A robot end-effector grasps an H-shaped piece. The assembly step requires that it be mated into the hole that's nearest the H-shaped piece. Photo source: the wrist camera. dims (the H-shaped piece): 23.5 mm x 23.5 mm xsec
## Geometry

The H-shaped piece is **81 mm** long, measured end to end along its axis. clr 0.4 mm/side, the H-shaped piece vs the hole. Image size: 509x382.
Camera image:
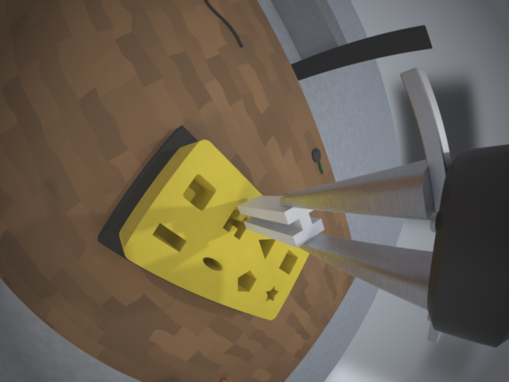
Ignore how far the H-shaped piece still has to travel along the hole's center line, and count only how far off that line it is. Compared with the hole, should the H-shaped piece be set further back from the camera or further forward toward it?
Further forward
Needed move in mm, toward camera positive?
4.4 mm
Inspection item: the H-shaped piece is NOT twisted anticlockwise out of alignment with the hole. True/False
True
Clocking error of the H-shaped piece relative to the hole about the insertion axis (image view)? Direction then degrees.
CW 31 deg
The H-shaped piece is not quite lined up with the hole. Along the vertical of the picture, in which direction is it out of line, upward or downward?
Upward
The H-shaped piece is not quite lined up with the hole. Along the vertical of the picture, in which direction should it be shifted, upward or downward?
Downward
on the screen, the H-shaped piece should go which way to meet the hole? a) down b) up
a
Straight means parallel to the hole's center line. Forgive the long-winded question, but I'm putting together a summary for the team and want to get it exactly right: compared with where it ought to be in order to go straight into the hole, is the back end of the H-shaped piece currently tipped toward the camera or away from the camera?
Toward
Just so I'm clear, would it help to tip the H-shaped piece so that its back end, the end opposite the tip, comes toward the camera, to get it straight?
No
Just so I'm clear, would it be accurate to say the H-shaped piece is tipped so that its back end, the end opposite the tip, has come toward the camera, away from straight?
Yes
